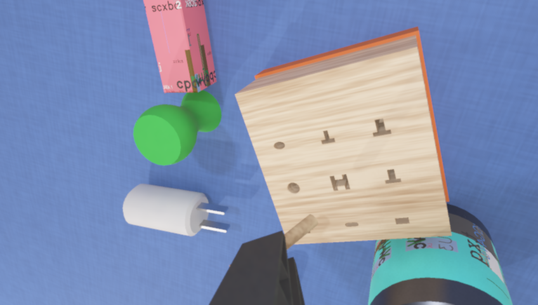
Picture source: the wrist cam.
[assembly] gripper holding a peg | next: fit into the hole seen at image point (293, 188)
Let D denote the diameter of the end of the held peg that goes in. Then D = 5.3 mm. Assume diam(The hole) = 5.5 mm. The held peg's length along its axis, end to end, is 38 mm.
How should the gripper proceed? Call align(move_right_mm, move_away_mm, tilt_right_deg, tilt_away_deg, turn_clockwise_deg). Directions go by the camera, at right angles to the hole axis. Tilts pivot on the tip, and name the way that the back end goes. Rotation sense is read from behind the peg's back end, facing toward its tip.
align(-12.8, -0.9, 25, -23, 0)
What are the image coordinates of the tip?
(313, 219)
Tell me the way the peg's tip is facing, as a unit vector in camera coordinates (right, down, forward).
[0.75, -0.46, 0.48]
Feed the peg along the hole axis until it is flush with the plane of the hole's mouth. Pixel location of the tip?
(319, 202)
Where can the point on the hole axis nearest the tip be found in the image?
(285, 204)
